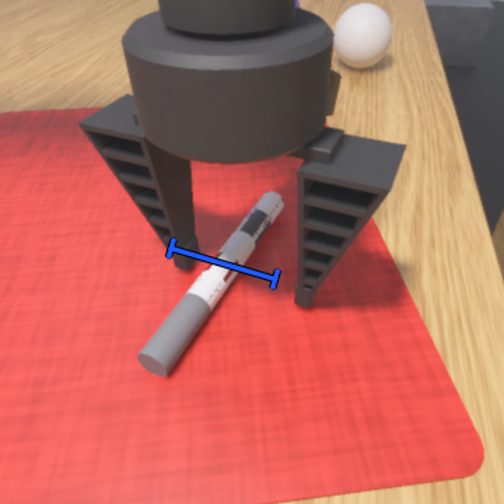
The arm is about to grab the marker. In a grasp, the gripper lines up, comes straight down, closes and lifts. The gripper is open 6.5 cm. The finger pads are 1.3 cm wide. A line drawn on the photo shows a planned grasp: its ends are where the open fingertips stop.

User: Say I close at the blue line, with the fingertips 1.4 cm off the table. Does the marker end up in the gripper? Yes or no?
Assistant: No
